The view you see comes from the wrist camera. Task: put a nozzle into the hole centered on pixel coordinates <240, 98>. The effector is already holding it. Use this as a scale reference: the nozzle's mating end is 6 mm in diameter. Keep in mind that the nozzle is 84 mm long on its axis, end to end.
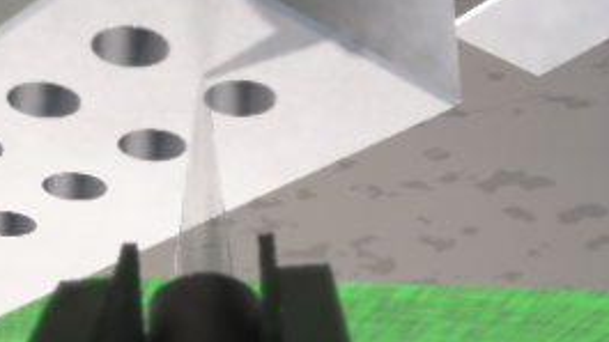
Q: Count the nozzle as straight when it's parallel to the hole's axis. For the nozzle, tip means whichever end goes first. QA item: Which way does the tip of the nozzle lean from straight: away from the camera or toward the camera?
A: The tip leans 20° away from the camera.

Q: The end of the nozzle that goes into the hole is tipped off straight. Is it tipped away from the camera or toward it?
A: away

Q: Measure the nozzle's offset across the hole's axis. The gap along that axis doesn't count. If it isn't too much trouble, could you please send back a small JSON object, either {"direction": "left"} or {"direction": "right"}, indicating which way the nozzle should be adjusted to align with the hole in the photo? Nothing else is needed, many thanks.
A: {"direction": "right"}

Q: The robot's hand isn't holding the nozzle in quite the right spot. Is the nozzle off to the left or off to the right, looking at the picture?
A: It's off to the left.

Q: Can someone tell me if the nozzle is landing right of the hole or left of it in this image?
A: It's landing left of it.

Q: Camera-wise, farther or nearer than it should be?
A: Nearer

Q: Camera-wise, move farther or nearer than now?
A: Farther

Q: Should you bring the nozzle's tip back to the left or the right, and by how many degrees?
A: The right, 2°

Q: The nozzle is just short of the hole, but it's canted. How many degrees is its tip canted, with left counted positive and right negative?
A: +2°
